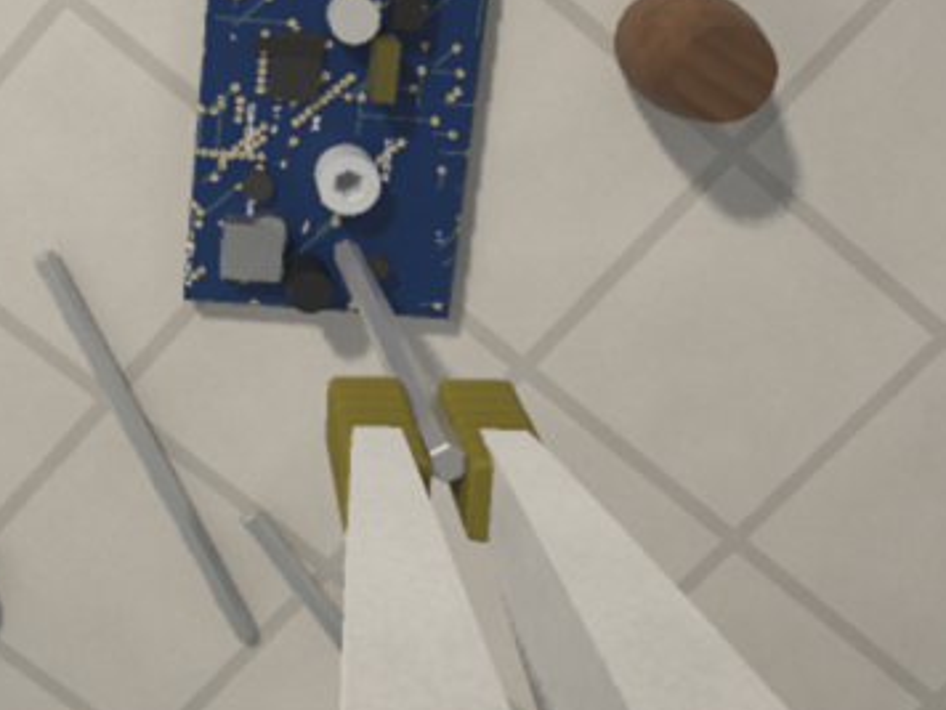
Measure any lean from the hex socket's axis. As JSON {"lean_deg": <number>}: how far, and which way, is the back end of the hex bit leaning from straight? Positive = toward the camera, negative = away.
{"lean_deg": 6.3}
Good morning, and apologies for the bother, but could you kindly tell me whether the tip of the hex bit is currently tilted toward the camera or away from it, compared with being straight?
Away
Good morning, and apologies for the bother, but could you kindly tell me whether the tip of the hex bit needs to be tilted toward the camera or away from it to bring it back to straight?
Toward
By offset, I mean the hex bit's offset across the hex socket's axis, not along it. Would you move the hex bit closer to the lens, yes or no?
Yes
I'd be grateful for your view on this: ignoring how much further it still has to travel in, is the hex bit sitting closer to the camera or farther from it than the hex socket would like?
farther
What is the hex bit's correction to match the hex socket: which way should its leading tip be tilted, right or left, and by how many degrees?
Right, 2.5 degrees
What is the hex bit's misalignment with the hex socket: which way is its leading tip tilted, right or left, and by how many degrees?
Left, 2.5 degrees
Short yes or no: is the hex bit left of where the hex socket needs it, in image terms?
Yes
